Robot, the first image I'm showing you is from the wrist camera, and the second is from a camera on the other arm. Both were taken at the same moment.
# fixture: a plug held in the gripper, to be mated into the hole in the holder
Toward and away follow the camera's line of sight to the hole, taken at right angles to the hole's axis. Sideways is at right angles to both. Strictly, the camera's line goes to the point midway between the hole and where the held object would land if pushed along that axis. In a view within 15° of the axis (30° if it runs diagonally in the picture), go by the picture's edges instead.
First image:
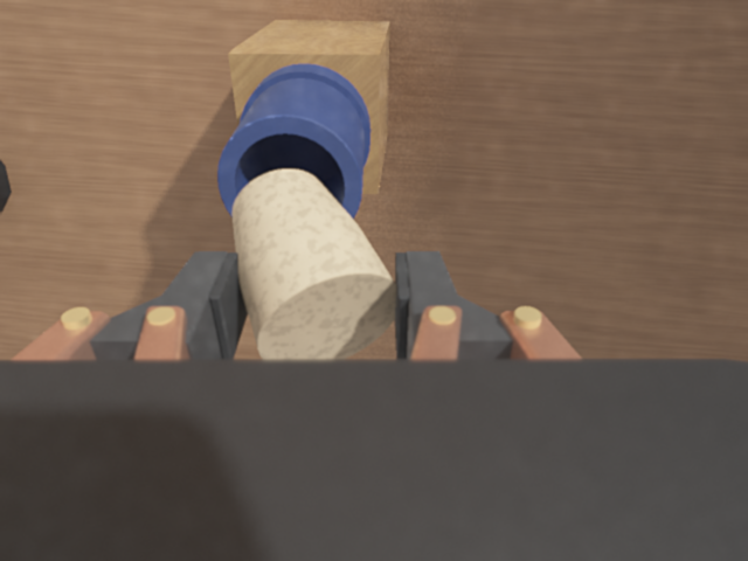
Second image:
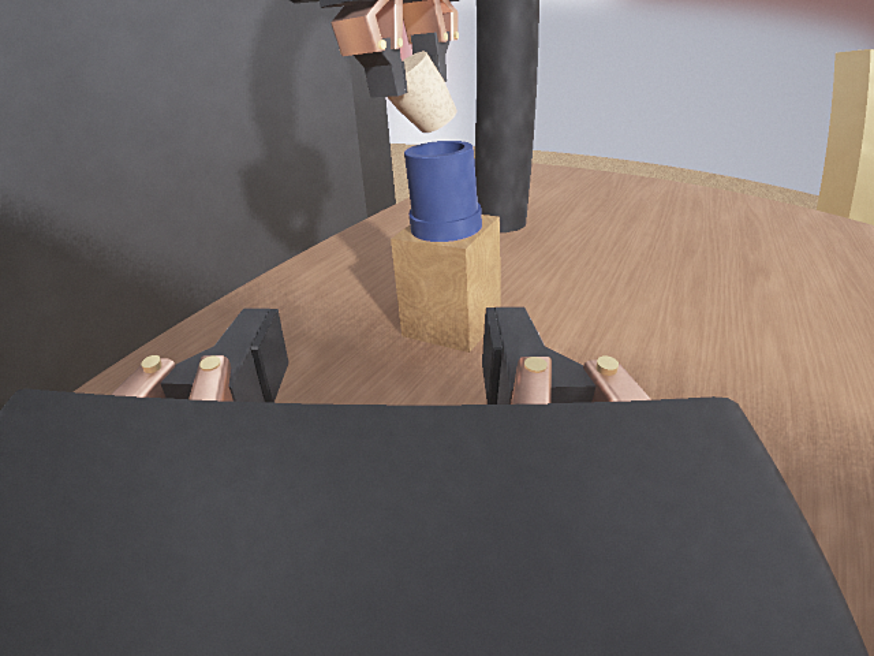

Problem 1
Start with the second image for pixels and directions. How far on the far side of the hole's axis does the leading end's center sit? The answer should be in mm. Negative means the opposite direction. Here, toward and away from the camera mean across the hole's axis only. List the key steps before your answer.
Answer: The second image: leading end at (438, 120), hole at (438, 148)
The first image: leading end at (279, 207), hole at (290, 187)
Let g be the gap along the axis, d the offset away from the second image's camera, and s the offset to the right in the second image
s ≈ 1.9 mm
In the second image it looks 16.4 mm out along the axis: 0.97 g + 0.23 d = 16.4
In the first image it looks -0.9 mm across the axis (right is positive): -0.64 d - 0.76 s = -0.9
Solving: g = 17.1 mm, d = -0.8 mm
Final answer: -0.8
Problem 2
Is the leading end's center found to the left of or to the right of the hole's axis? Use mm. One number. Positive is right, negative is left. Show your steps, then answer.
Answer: Leading end at (438, 120), hole at (438, 148)
Gap along the axis ≈ 17.1 mm
Pushed straight in, it lands at (441, 148)
Its miss has a component of 3.2 px right
Scale that way ≈ 1.71 px/mm
Offset = 3.2 / 1.71 = 1.9 mm
Final answer: 1.9
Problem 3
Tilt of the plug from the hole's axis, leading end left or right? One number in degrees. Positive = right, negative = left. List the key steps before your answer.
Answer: Leading end at (438, 120)
30 mm back along its center line: (409, 79)
If it were straight, that would be at (433, 69)
The difference has a component of 24.6 px left
At about 1.82 px/mm, that's 24.6 / 1.82 = 13.5 mm
Its tail end leans asin(13.5 / 30) = 27° that way, so its leading end points right
Final answer: 27
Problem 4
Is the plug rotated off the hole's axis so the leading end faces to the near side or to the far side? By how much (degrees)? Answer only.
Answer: Far side, 13°
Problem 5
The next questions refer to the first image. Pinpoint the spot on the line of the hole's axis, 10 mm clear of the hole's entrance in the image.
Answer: (285, 203)
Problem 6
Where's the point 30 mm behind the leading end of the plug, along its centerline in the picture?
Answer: (319, 296)
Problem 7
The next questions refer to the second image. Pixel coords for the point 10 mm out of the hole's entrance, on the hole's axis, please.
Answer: (436, 132)
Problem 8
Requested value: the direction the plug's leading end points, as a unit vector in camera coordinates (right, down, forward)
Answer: [0.54, 0.56, 0.63]
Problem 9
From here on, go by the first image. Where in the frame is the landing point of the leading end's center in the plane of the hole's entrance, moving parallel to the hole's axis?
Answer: (288, 180)
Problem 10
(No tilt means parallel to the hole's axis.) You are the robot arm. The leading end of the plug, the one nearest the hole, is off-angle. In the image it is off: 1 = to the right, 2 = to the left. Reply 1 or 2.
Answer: 2
